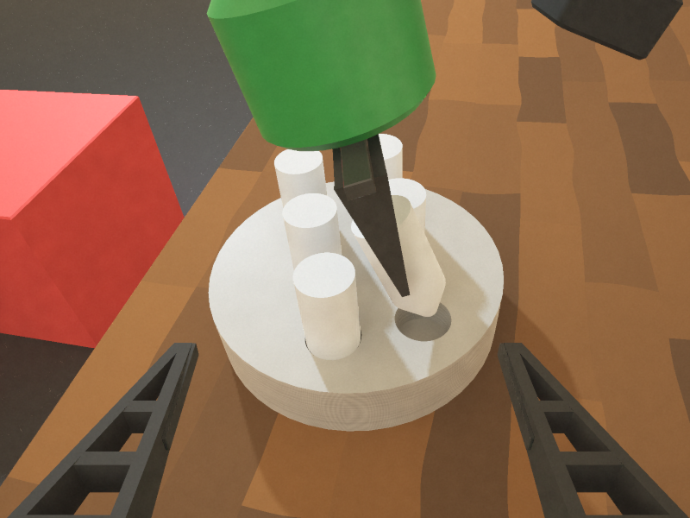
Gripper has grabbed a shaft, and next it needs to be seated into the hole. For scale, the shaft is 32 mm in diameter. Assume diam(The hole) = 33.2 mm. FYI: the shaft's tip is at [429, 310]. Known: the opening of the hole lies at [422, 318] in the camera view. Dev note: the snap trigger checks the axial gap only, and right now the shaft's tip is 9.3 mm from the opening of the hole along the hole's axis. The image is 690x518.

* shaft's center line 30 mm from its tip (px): [410, 274]
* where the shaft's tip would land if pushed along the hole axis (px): [428, 320]
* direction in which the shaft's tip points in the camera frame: [0.42, 0.70, 0.58]
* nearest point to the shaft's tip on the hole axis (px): [423, 308]
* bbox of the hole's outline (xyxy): [394, 297, 451, 341]

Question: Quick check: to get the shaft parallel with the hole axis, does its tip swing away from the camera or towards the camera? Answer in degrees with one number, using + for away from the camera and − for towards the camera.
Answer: 1.5
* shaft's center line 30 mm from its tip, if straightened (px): [431, 274]

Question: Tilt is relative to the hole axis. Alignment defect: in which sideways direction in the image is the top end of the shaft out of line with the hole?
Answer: Left

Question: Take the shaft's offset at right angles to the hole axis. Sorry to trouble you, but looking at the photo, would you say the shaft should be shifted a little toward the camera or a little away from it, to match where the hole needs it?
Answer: away

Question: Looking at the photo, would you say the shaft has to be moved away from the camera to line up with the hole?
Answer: Yes
